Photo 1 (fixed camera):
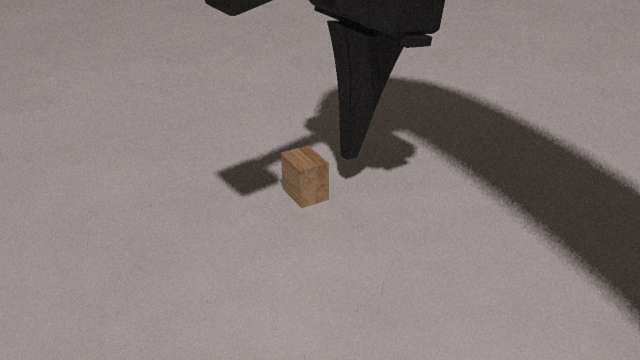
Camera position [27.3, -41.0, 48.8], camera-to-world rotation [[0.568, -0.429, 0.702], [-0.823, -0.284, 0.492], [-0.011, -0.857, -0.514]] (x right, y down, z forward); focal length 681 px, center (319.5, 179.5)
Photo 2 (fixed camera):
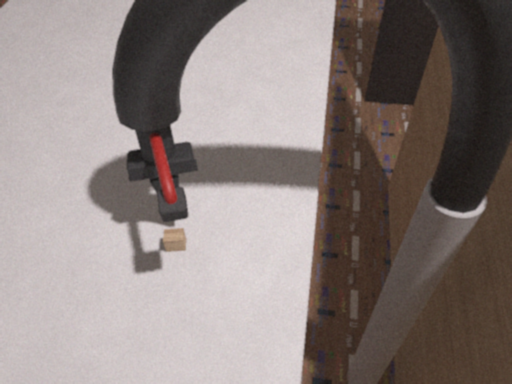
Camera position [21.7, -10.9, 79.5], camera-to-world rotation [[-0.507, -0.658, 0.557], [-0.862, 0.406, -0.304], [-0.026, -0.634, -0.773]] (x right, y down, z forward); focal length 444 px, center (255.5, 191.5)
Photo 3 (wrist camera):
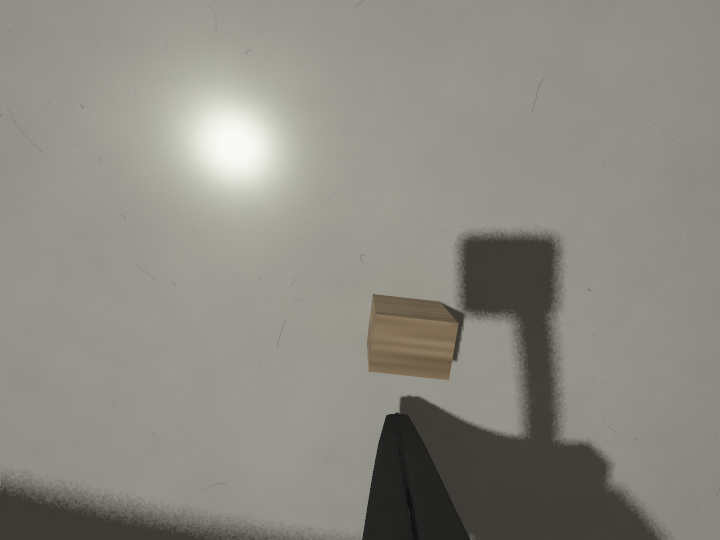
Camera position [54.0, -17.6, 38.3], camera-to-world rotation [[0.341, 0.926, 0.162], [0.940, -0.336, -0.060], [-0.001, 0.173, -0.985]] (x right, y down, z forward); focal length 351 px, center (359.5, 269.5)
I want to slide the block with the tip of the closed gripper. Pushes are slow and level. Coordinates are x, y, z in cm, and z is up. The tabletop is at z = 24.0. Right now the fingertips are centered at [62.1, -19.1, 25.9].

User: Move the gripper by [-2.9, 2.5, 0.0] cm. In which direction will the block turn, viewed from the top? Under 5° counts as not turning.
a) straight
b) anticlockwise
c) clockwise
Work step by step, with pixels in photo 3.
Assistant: The push goes from [396, 421] to [434, 333].
In photo 3, it goes mostly up.
The center of mass is at [407, 333]. Projected to the push's height, it's at [409, 338].
The push's line passes right of the center of mass.
Pushing up, right of the center of mass, turns it counterclockwise.
Answer: b

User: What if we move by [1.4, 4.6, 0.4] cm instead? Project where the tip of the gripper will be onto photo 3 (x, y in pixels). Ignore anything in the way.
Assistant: [525, 421]

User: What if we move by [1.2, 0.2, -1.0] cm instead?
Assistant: [408, 429]

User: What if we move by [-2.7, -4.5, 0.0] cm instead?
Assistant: [261, 397]

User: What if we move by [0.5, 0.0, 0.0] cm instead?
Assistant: [401, 433]
